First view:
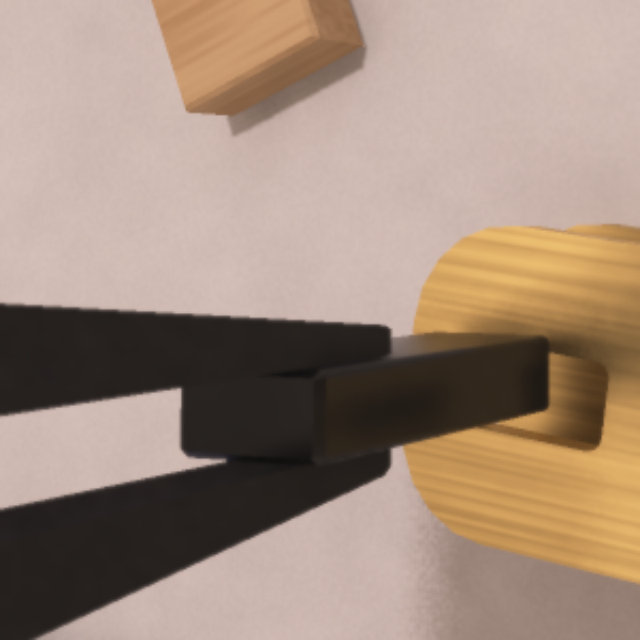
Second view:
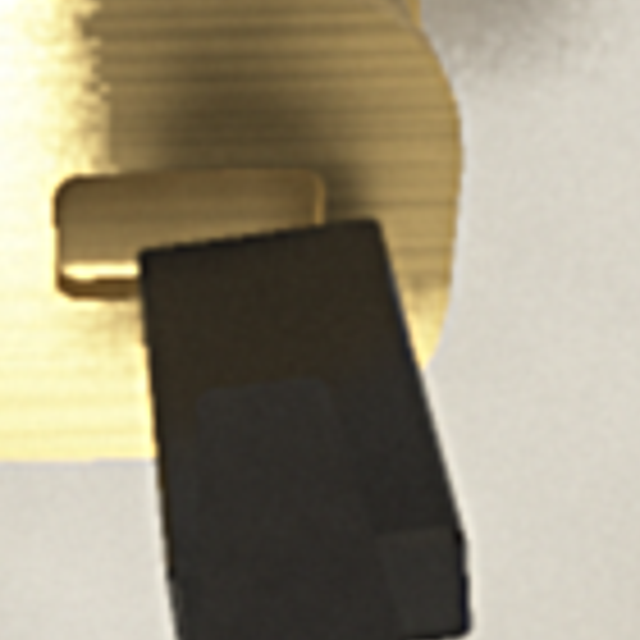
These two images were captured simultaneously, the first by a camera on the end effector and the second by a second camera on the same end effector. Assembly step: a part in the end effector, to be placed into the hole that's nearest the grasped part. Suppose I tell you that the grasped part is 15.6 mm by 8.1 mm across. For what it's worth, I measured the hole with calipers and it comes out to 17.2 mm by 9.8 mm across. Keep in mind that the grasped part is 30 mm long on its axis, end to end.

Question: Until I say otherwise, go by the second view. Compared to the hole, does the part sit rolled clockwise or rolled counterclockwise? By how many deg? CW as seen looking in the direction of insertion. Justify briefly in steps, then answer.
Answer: Across its tip, its midline runs from (150, 294) to (374, 264)
Matched to the hole, that would run from (150, 281) to (374, 276)
So it's rolled about 8° counterclockwise
So: 8 deg counterclockwise
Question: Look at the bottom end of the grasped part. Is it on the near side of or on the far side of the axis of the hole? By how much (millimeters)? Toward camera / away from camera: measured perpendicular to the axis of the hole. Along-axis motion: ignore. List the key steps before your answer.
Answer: The second view: tip at (262, 279), hole at (186, 236)
The first view: tip at (492, 370), hole at (537, 395)
Let g be the gap along the axis, d the offset away from the second view's camera, and s the offset to the right in the second view
s ≈ 4.3 mm
In the second view it looks 3.3 mm out along the axis: 0.55 g + 0.83 d - 0.02 s = 3.3
In the first view it looks 4.0 mm out along the axis: 0.62 g - 0.16 d + 0.77 s = 4.0
Solving: g = 1.8 mm, d = 2.9 mm
So: 2.9 mm to the far side
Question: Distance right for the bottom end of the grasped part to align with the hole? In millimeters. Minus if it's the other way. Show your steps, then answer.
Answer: Tip at (262, 279), hole at (186, 236)
Gap along the axis ≈ 1.8 mm
Pushed straight in, it lands at (259, 263)
Its miss has a component of 67.6 px right
Scale that way ≈ 15.7 px/mm
Offset = 67.6 / 15.7 = 4.3 mm
So: -4.3
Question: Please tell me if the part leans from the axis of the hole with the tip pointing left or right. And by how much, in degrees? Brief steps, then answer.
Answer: Tip at (262, 279)
10 mm back along its center line: (279, 373)
If it were straight, that would be at (279, 373)
The difference has a component of 0.1 px right
At about 16.84 px/mm, that's 0.1 / 16.84 = 0.0 mm
Its rear end leans asin(0.0 / 10) = 0° that way
So: 0 deg
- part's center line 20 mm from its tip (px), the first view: (344, 397)
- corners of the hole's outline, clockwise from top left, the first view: (476, 338), (610, 364), (599, 454), (466, 425)
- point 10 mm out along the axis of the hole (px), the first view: (472, 409)
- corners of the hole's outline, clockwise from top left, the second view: (50, 174), (326, 167), (318, 296), (52, 302)
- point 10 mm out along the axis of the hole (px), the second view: (198, 327)
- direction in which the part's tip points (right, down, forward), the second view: [0.00, -0.55, 0.84]
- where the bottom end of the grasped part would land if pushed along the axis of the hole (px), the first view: (503, 368)
